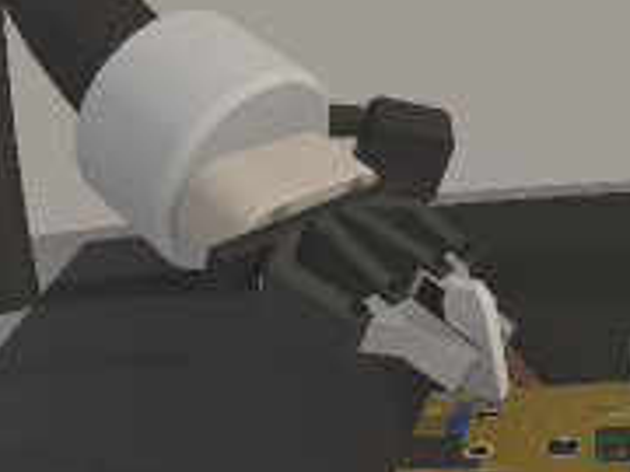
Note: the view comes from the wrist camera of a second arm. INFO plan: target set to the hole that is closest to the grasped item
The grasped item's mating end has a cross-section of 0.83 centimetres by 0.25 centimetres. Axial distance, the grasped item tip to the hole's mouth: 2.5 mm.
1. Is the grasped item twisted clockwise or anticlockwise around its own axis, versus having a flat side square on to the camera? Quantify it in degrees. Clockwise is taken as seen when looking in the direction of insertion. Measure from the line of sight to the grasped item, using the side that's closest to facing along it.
Hard to tell from this view: somewhere between 85.0° clockwise and 28.0° clockwise. I'd look again from closer, or from another side.
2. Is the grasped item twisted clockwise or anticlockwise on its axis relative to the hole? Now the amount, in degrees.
Hard to tell from this view: somewhere between 52.0° clockwise and 6.0° anticlockwise. I'd look again from closer, or from another side.
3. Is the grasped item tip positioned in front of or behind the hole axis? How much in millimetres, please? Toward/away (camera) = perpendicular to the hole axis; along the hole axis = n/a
Hard to tell from this view: probably between 8.0 mm in front and 3.0 mm behind. I'd look again from closer, or from another side.
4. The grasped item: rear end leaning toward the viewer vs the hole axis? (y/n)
yes
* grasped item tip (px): (489, 406)
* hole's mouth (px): (487, 414)
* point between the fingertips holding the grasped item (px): (485, 358)
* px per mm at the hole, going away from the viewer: 1.5
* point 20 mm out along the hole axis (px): (480, 351)
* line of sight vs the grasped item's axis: 44.2°
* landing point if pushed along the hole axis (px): (490, 414)
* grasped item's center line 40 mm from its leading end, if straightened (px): (473, 275)
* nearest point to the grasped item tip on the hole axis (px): (487, 407)
